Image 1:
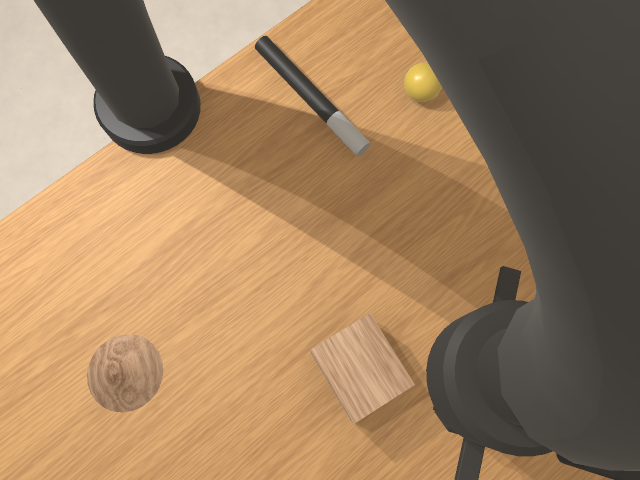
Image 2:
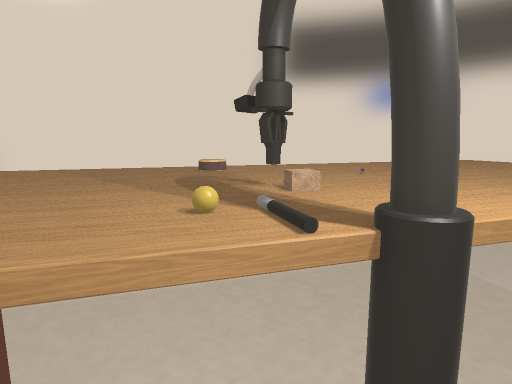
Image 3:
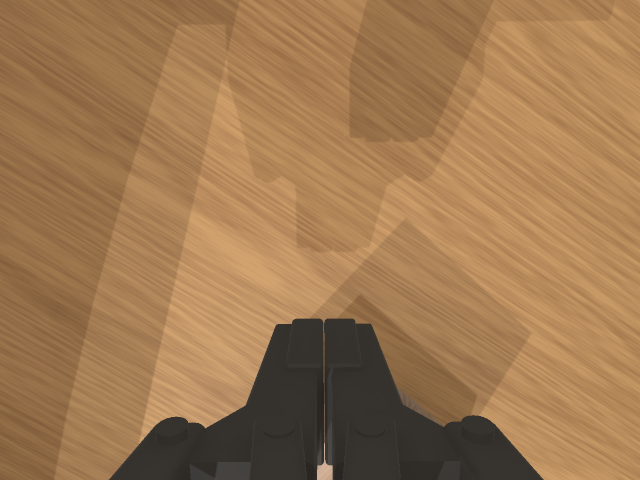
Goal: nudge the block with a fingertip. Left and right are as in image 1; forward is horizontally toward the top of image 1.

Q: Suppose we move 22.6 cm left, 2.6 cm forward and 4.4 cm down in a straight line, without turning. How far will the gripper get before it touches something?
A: About 5.2 cm
